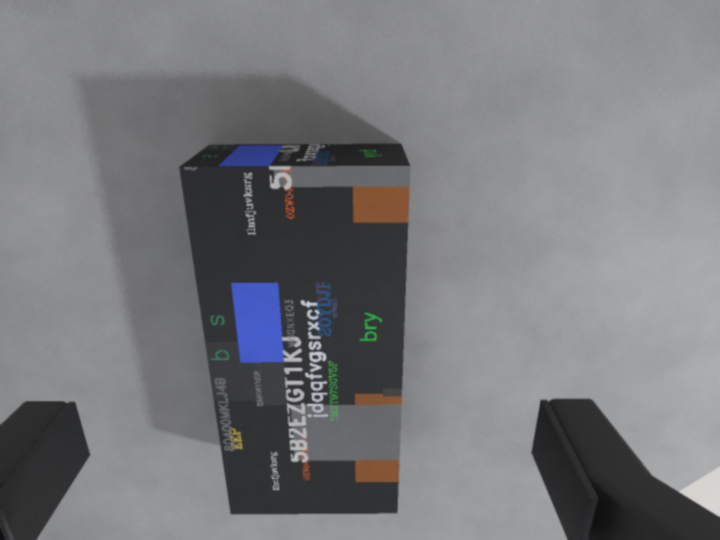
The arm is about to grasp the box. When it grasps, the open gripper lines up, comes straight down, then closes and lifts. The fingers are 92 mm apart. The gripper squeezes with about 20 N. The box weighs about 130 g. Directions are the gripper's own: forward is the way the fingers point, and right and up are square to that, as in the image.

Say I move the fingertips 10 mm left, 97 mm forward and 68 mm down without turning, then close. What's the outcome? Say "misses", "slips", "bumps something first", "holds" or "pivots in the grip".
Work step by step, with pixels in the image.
Open fingertips: (204, 396) and (420, 395)
Their height above the table: 34 mm
Way in: clear.
The fingers overlap it by 5 mm from their tips.
Width at the pads: 78 mm
Once gripped, the pads press on it head-on.
Weight: about 130 g
Center of mass: (310, 341), 18 mm horizontally from the middle of where it's gripped
The pads can hold that.
Answer: holds

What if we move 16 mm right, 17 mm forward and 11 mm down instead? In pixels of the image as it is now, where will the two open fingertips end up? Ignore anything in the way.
(194, 414) and (573, 412)

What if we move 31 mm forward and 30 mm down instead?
(159, 435) and (486, 433)

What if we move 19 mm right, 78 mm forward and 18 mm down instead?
(253, 317) and (512, 316)
